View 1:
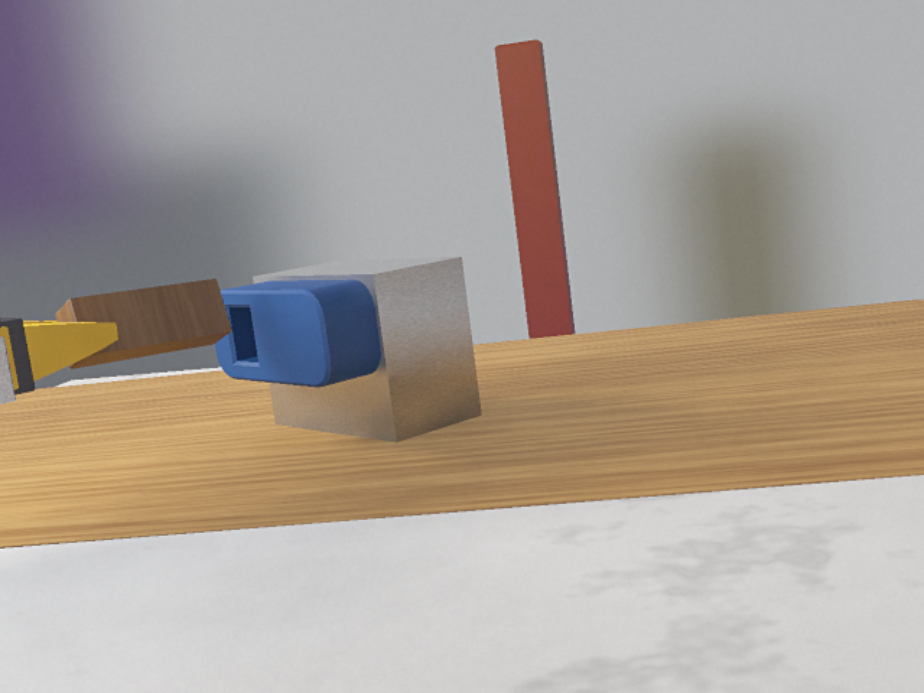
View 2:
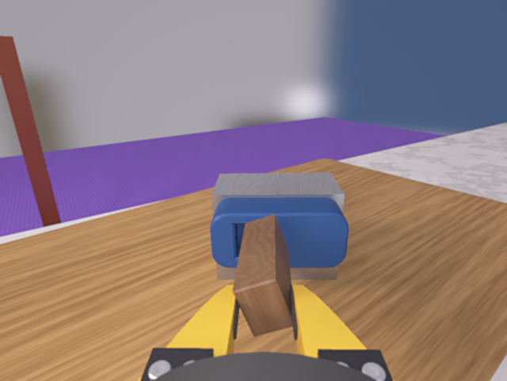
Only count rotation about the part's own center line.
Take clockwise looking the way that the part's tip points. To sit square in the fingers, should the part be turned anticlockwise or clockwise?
clockwise

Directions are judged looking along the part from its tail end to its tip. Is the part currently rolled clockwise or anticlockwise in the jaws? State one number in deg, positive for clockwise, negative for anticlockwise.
-20

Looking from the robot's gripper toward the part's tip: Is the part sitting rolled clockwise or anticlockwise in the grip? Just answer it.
anticlockwise
